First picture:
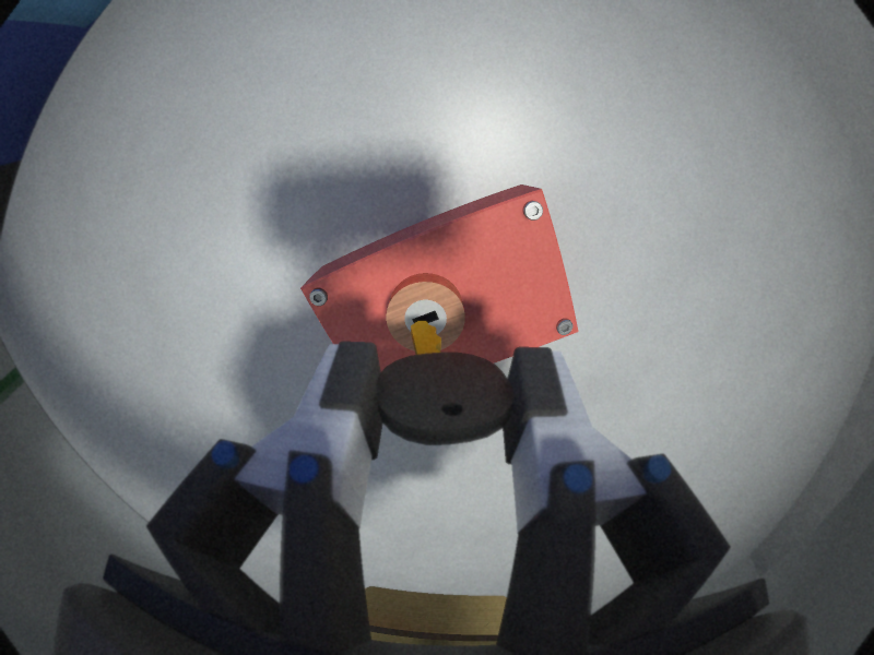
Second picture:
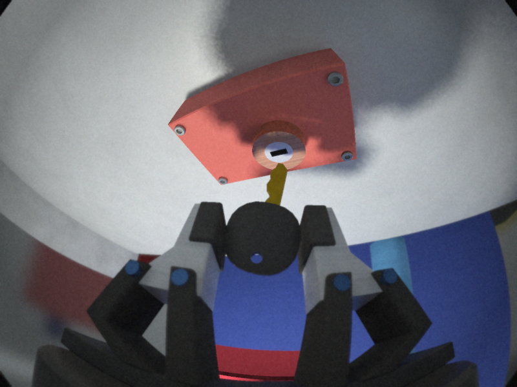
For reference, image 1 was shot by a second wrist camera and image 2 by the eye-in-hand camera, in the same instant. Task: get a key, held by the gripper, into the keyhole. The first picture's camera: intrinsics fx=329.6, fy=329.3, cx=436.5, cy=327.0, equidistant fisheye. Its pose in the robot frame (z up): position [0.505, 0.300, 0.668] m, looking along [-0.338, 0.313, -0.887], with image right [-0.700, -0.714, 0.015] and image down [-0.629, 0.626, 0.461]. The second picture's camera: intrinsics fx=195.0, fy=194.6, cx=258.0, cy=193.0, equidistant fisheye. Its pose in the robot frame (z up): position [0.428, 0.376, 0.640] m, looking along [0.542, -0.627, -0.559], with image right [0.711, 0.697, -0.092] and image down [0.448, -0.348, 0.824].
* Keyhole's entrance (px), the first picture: [425, 319]
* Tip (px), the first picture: [422, 325]
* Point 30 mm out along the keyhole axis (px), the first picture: [423, 374]
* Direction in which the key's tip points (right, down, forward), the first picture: [-0.17, -0.41, 0.90]
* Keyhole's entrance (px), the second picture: [278, 152]
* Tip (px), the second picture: [280, 165]
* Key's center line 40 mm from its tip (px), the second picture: [258, 251]
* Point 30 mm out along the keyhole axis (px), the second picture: [276, 208]
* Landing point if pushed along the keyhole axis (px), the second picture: [280, 154]
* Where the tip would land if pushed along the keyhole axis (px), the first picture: [422, 315]
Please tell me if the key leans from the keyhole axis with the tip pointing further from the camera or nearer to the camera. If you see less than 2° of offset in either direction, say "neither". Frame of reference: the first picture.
Further
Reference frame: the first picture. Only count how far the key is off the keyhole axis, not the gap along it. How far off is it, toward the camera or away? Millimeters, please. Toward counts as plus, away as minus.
+1.3 mm
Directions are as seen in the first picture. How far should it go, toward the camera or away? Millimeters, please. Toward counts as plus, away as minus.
-1.3 mm
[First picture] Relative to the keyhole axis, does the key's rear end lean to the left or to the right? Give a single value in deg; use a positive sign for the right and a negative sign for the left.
9
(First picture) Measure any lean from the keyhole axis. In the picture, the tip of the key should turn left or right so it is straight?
right
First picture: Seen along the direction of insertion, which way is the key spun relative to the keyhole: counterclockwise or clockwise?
It's spun clockwise.
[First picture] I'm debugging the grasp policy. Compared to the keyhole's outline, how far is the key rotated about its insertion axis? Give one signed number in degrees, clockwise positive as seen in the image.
23°
